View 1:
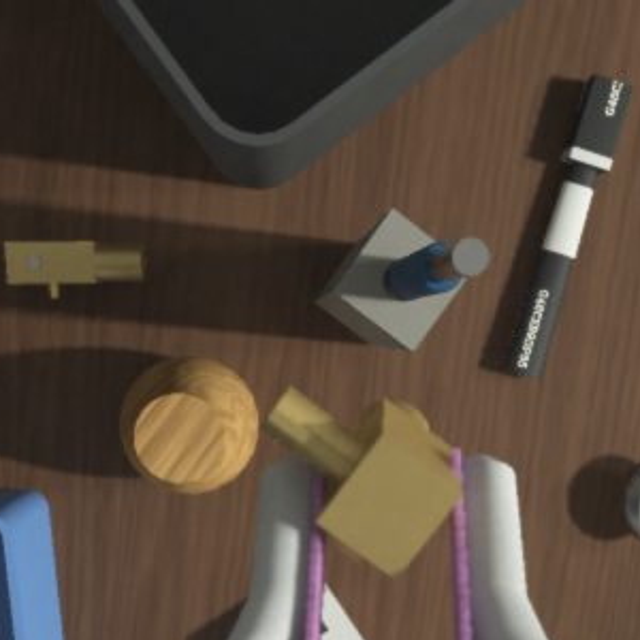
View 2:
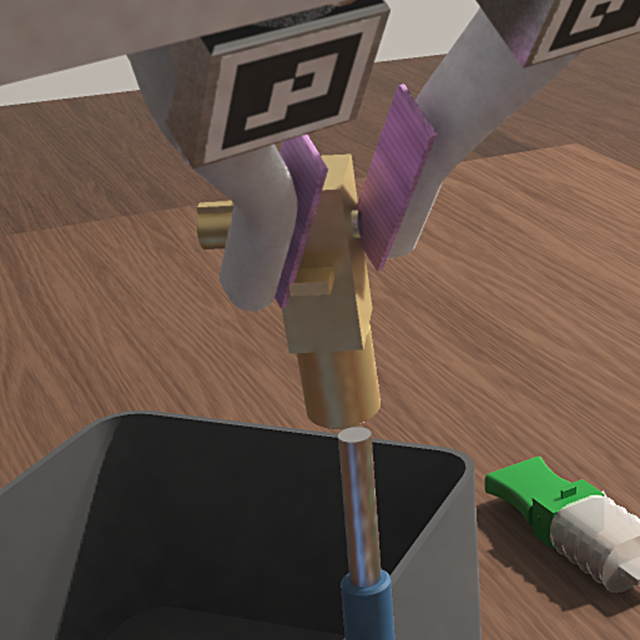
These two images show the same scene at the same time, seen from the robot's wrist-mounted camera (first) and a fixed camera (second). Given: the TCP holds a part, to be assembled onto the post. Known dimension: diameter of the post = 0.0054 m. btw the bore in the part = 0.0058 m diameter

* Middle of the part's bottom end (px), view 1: (390, 438)
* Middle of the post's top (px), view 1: (470, 256)
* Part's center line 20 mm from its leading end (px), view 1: (389, 472)
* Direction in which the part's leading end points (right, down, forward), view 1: [0.00, -0.25, 0.97]
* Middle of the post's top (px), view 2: (354, 434)
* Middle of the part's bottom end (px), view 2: (344, 408)
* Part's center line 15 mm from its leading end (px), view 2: (329, 316)
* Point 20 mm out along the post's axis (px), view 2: (346, 321)
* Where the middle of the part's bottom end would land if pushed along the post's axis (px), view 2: (352, 522)
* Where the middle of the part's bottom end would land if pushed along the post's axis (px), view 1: (376, 426)
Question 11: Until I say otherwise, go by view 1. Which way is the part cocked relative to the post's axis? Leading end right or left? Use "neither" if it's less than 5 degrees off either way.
Right
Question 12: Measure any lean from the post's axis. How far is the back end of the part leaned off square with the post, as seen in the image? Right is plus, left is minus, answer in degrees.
-7°
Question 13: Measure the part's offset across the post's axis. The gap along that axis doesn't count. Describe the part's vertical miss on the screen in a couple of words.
Too far down
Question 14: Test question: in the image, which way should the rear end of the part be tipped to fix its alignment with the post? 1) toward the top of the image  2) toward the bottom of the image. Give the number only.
1
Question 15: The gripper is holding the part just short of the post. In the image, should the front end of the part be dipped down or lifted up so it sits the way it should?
down
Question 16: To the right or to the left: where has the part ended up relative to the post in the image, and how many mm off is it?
To the left, 13.7 mm
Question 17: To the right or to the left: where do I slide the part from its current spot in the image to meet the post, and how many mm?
To the right, 13.7 mm
